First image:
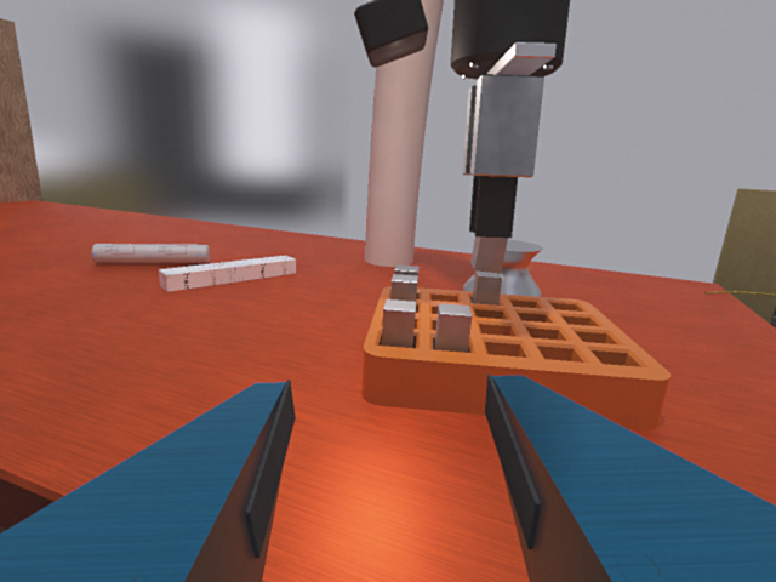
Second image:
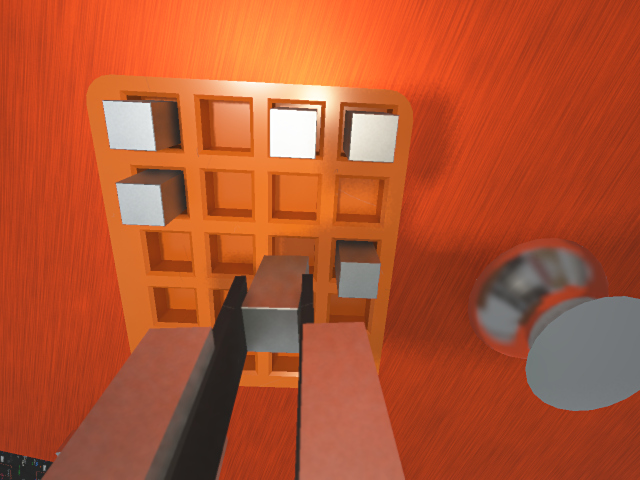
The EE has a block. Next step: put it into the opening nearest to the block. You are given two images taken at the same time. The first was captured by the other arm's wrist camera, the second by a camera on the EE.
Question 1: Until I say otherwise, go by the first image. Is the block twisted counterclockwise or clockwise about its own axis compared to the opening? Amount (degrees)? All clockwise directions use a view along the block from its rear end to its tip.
counterclockwise, 4°

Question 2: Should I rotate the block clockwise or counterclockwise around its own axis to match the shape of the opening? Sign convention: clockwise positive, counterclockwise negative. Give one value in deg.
+4

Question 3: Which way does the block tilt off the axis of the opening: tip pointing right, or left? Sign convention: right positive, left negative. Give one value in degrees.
-4
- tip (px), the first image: (485, 268)
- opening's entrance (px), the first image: (490, 312)
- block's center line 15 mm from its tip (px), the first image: (489, 246)
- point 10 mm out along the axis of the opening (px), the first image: (492, 298)
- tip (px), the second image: (287, 274)
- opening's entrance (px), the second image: (293, 259)
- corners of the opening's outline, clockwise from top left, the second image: (271, 238), (315, 240), (313, 278), (271, 277)
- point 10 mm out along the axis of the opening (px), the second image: (291, 268)
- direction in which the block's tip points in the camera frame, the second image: [0.06, -0.42, 0.91]
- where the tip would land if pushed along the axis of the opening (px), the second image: (292, 245)
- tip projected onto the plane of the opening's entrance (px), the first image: (480, 311)

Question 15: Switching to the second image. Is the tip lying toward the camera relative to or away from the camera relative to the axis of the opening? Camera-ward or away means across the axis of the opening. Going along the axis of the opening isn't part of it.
toward

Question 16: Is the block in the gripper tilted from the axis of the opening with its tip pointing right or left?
right
